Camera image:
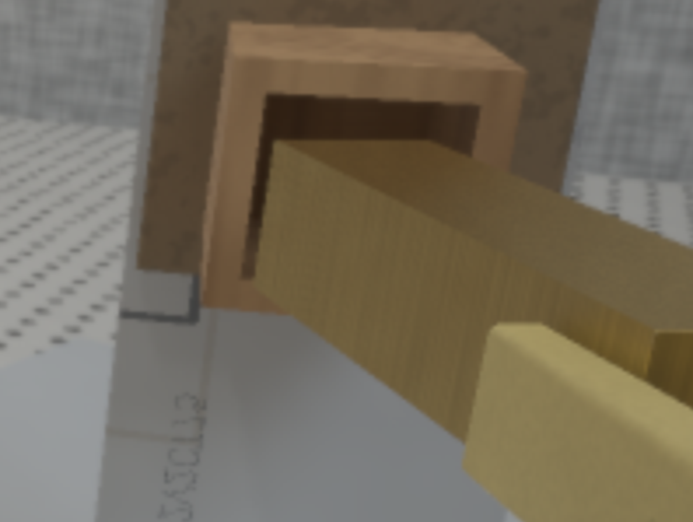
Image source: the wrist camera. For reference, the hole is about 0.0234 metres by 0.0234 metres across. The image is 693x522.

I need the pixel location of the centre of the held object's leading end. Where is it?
[338, 214]
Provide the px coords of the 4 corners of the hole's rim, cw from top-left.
[265, 92], [481, 104], [446, 298], [240, 279]
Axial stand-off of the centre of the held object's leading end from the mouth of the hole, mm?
Unclear when looking along the axis: about 6 to 27 mm. A side view would help.
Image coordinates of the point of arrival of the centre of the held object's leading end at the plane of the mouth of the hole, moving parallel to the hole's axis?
[331, 194]
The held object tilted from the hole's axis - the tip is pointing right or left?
left
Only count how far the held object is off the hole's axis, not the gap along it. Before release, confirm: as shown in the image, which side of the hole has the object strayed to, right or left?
Left
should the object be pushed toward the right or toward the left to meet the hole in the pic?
toward the right
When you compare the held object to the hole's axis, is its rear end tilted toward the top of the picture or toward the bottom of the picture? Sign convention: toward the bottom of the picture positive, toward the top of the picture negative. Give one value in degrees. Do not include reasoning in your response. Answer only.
1
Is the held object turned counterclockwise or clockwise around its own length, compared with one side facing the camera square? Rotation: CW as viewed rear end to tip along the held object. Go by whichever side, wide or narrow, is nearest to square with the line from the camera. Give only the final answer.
counterclockwise
